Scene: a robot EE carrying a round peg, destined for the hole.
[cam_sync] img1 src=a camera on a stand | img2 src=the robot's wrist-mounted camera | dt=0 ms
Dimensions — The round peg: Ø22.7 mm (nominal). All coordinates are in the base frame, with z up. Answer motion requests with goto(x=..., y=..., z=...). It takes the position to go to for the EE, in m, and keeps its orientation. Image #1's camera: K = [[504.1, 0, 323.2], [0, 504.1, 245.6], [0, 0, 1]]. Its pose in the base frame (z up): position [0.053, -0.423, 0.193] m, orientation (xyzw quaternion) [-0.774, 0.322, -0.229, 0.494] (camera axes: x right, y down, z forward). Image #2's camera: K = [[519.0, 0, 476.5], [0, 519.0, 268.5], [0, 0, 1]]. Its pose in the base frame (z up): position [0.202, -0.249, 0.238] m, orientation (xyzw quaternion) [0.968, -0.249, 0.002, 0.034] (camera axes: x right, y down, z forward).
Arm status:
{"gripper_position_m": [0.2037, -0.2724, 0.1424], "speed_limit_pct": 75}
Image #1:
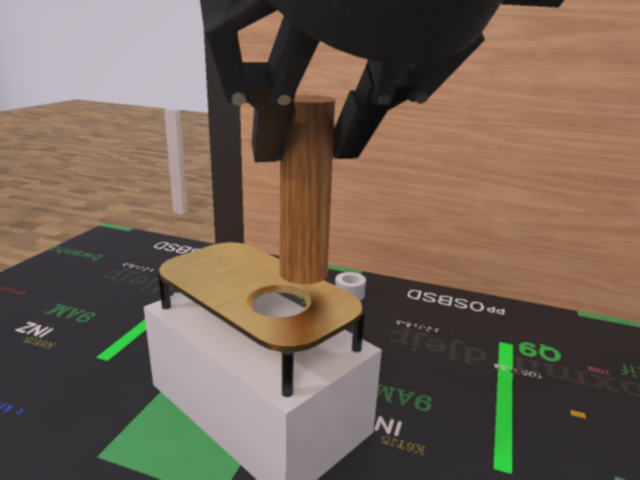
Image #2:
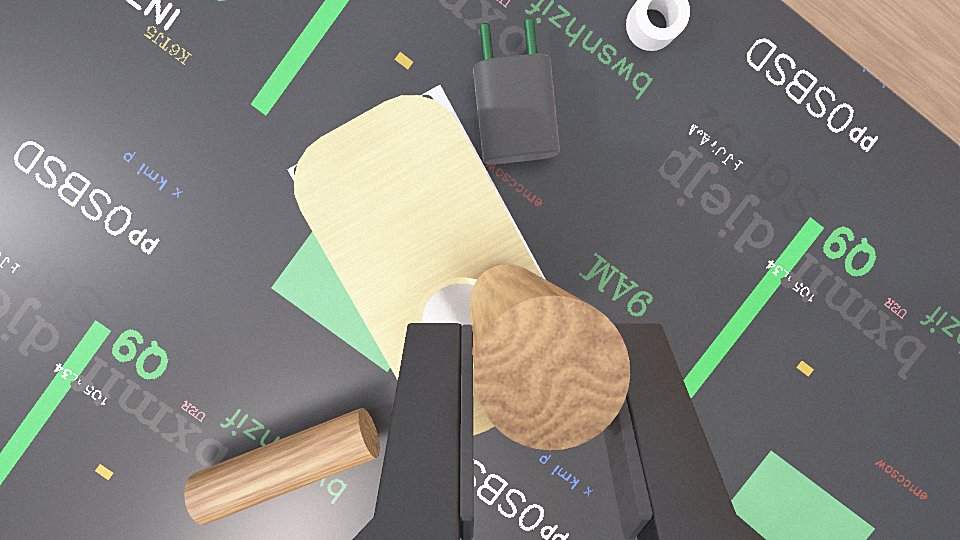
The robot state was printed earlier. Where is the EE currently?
[0.2037, -0.2724, 0.1424]

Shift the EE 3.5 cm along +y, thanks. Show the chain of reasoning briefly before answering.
Now at [0.2037, -0.2724, 0.1424]
Move by [0.0000, 0.0350, 0.0000]
x: 0.2037 + 0.0000 = 0.2037
y: -0.2724 + 0.0350 = -0.2374
z: 0.1424 + 0.0000 = 0.1424
So: goto(x=0.2037, y=-0.2374, z=0.1424)
